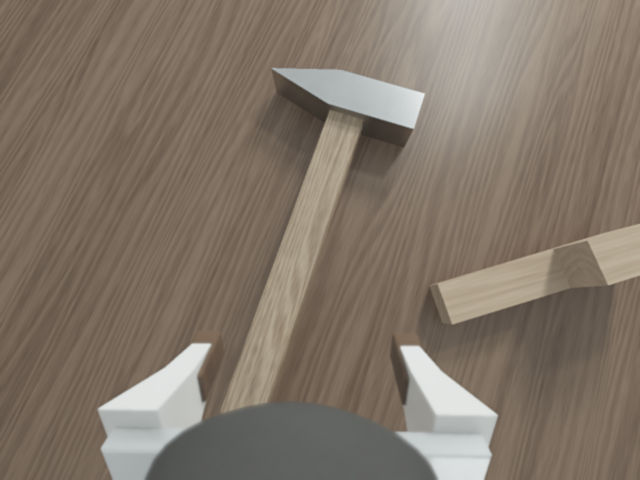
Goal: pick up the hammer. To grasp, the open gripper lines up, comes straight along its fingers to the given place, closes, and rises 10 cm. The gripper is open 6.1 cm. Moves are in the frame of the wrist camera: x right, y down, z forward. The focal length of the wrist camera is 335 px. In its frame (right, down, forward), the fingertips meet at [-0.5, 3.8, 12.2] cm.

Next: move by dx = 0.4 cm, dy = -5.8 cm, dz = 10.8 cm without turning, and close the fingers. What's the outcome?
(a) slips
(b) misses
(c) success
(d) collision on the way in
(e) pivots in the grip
e

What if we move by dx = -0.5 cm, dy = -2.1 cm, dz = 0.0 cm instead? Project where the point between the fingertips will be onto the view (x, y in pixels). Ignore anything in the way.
[292, 286]

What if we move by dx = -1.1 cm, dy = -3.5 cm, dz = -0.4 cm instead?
[273, 249]

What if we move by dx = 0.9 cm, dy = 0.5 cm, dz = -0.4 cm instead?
[332, 363]

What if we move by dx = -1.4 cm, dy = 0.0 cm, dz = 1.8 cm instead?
[274, 330]

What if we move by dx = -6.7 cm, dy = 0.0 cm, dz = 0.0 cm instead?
[121, 344]

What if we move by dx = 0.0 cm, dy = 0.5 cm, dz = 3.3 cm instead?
[309, 331]

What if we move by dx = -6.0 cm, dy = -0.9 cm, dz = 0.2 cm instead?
[144, 317]

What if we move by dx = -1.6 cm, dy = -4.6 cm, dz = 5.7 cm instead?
[280, 224]
